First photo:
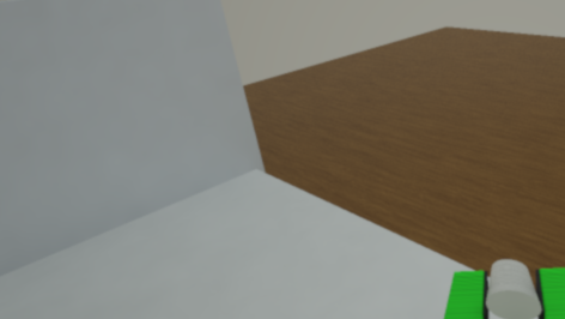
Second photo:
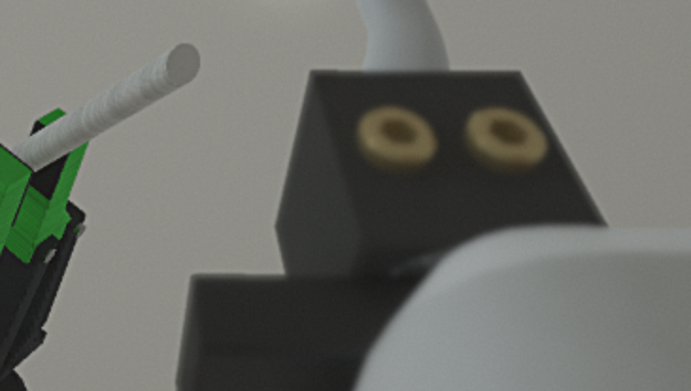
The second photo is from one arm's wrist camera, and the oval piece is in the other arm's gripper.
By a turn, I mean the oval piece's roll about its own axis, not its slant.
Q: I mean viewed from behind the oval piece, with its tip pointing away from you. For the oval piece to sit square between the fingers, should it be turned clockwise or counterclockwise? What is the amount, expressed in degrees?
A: counterclockwise, 10 degrees
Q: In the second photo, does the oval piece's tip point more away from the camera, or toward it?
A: toward
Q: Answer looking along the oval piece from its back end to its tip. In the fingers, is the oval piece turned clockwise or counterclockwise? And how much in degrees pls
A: clockwise, 10 degrees
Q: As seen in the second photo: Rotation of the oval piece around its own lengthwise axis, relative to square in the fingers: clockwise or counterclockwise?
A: counterclockwise
